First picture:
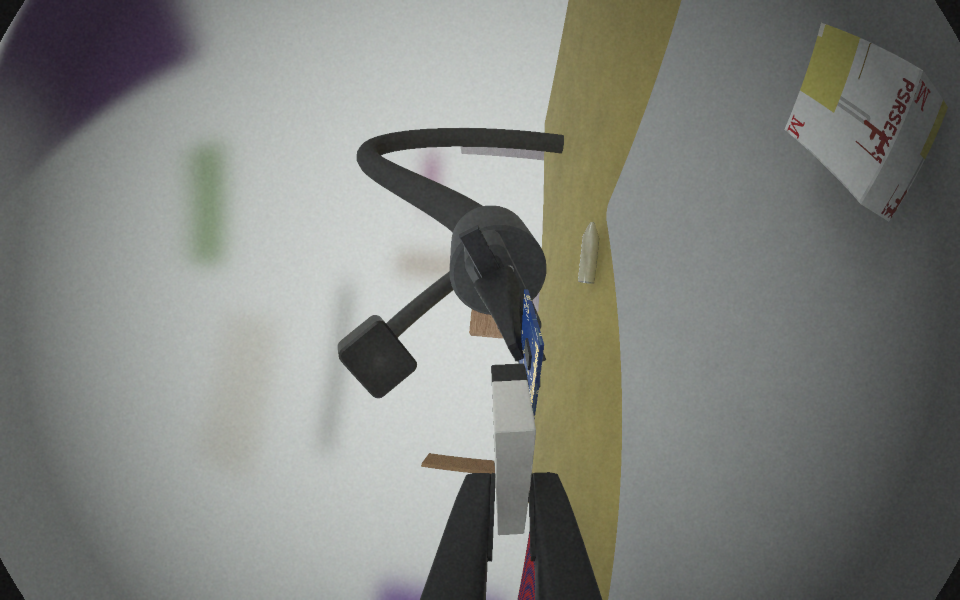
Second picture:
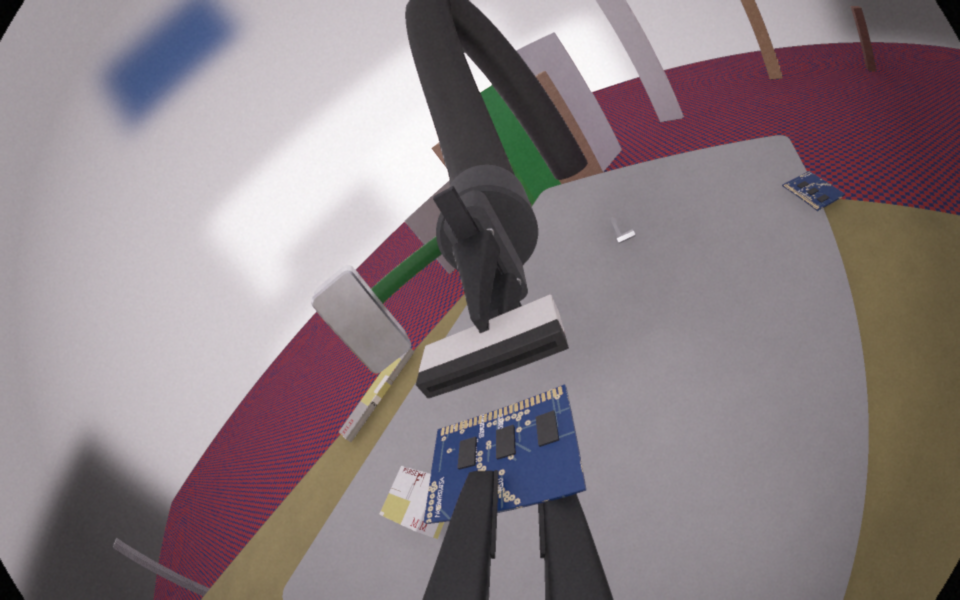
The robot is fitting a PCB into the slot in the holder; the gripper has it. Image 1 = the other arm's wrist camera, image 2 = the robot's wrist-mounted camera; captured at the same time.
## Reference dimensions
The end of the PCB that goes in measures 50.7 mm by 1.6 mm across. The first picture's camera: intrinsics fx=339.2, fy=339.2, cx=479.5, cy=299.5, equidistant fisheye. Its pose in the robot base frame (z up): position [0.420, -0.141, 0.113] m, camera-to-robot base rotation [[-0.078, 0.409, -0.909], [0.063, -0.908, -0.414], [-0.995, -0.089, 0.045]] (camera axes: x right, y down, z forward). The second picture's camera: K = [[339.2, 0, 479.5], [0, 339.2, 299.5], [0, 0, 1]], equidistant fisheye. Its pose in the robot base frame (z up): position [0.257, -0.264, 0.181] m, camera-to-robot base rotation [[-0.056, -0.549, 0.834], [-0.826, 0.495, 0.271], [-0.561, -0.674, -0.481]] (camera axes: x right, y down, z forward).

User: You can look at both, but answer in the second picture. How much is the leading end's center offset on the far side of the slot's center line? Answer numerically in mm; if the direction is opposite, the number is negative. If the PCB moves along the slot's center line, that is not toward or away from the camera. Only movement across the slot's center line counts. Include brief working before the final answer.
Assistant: The second picture: leading end at (498, 410), slot at (488, 369)
The first picture: leading end at (534, 404), slot at (507, 432)
Let g be the gap along the axis, d the offset away from the second picture's camera, and s the offset to the right in the second picture
s ≈ 3.6 mm
In the second picture it looks 14.5 mm out along the axis: 0.68 g + 0.74 d - 0.02 s = 14.5
In the first picture it looks 10.2 mm across the axis (right is positive): 0.92 d + 0.4 s = 10.2
Solving: g = 11.1 mm, d = 9.5 mm
Final answer: +9.5
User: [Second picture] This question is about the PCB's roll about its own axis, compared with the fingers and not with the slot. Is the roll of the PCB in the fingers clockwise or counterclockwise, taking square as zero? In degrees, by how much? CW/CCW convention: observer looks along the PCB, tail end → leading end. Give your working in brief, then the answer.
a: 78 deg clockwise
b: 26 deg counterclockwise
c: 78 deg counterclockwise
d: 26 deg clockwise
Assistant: Across its leading end, its midline runs from (440, 429) to (564, 385)
Square in the fingers, that would run from (428, 410) to (568, 406)
So it's rolled about 26° counterclockwise
Final answer: b
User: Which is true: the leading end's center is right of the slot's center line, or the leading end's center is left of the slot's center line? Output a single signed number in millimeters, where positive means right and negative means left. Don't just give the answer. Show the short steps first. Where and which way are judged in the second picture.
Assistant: Leading end at (498, 410), slot at (488, 369)
Gap along the axis ≈ 11.2 mm
Pushed straight in, it lands at (497, 387)
Its miss has a component of 9.8 px right
Scale that way ≈ 2.74 px/mm
Offset = 9.8 / 2.74 = 3.6 mm
Final answer: +3.6
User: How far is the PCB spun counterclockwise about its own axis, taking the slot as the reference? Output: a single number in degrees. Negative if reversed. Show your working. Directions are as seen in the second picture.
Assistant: Across its leading end, its midline runs from (440, 429) to (564, 385)
Matched to the slot, that would run from (438, 427) to (565, 387)
So it's rolled about 2° counterclockwise
Final answer: +2
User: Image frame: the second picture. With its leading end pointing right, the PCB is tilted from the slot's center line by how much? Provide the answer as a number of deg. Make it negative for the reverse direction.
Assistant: 0
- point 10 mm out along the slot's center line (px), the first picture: (505, 410)
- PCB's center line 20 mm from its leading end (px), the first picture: (527, 368)
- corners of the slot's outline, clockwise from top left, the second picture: (426, 388), (555, 340), (557, 346), (429, 392)
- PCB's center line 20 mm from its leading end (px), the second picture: (498, 458)
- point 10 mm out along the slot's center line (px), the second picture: (487, 389)
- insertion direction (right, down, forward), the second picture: [0.04, -0.51, 0.86]
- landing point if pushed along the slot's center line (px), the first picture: (538, 428)
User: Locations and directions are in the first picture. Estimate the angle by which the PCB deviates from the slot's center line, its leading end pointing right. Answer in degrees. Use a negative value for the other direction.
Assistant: 0
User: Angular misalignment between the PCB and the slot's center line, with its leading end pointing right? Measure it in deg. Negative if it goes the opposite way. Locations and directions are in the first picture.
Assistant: 0
